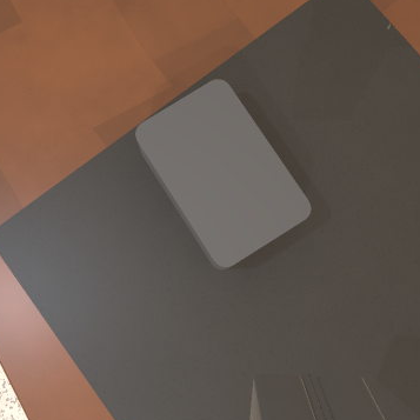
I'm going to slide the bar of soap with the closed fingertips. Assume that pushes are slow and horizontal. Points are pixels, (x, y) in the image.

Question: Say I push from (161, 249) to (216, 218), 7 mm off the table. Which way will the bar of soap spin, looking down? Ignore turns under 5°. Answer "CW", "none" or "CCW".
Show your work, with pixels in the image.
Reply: In the image, it goes mostly right.
The center of mass is at (220, 177).
The push's line passes below the center of mass.
Pushing right, below the center of mass, turns it counterclockwise.
Answer: CCW
